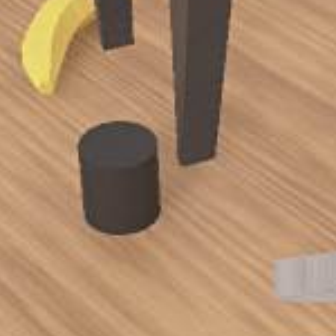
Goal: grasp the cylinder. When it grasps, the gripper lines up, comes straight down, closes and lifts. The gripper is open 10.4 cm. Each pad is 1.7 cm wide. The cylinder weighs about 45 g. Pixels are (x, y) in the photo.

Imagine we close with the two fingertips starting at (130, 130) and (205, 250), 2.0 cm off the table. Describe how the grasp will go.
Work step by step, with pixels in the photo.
Way in: clear.
The fingers overlap it by 2.2 cm from their tips.
They only catch its edge, so the first finger pushes it aside.
Answer: A finger catches its edge, and pushes it aside.
